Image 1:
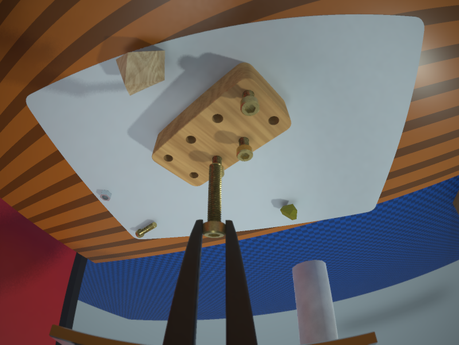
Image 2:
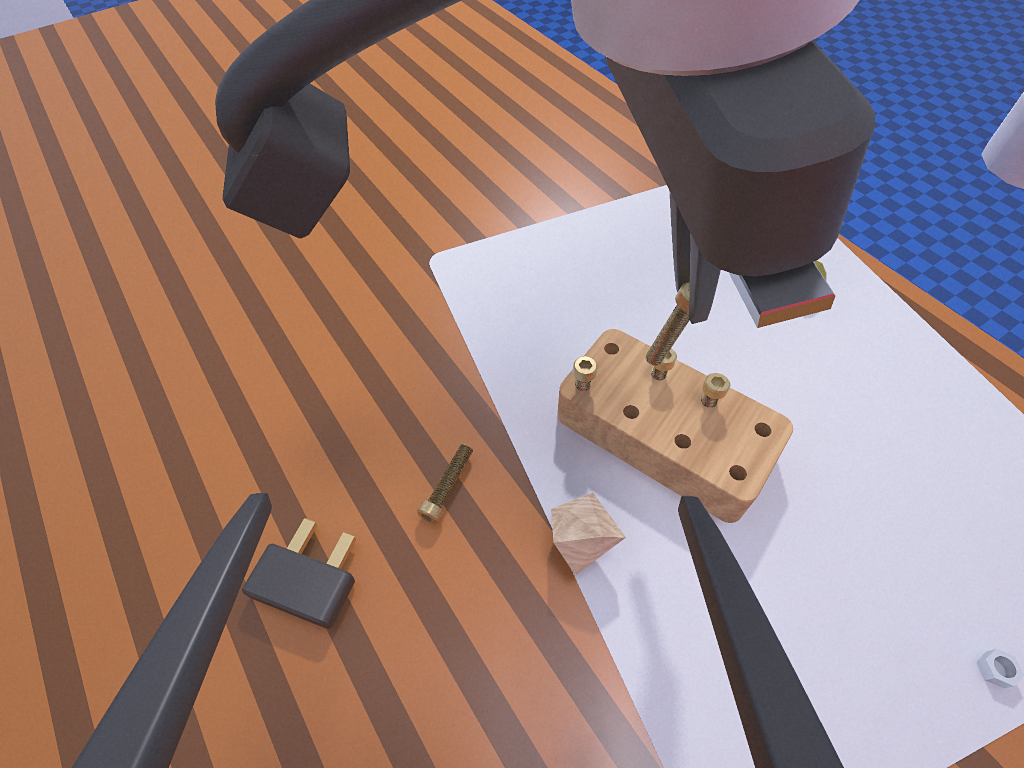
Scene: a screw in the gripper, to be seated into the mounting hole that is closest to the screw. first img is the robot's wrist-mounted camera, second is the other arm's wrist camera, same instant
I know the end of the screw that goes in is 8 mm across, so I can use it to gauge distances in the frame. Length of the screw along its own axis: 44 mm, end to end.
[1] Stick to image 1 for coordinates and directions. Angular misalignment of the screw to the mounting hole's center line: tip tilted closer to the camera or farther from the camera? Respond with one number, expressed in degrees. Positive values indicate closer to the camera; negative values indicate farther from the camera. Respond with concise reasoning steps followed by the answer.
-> If it were straight, the screw would be seen about 46° from end-on
It's seen about 59° from end-on
Its rear end leans 59 - 46 = 13° farther from the camera, so its tip points closer to the camera
Answer: 13
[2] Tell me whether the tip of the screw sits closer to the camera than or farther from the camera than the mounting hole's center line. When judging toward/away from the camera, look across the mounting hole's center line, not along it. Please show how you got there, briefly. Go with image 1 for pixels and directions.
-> Image 1: tip at (215, 165), mounting hole at (217, 118)
Image 2: tip at (653, 359), mounting hole at (631, 411)
Let g be the gap along the axis, d the offset away from image 1's camera, and s the offset to the right in image 1
s ≈ 0.0 mm
In image 1 it looks 28.8 mm out along the axis: 0.58 g + 0.81 d = 28.8
In image 2 it looks 3.2 mm across the axis (right is positive): 0.9 d - 0.44 s = 3.2
Solving: g = 44.7 mm, d = 3.6 mm
Answer: farther
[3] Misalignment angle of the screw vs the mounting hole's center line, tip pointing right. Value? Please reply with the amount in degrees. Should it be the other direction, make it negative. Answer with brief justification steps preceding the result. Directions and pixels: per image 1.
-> Tip at (215, 165)
30 mm back along its center line: (214, 211)
If it were straight, that would be at (214, 206)
The difference has a component of 0.6 px right
At about 1.82 px/mm, that's 0.6 / 1.82 = 0.3 mm
Its rear end leans asin(0.3 / 30) = 1° that way, so its tip points left
Answer: -1
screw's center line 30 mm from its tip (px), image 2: (681, 315)
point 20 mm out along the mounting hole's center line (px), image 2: (637, 390)
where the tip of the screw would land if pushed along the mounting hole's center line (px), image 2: (638, 411)
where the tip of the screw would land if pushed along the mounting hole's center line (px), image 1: (217, 122)
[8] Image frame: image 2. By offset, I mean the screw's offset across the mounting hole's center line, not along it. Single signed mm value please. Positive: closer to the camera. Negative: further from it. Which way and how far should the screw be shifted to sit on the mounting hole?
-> 1.6
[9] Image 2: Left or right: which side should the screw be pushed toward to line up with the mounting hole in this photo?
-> left
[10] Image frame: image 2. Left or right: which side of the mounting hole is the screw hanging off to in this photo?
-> right
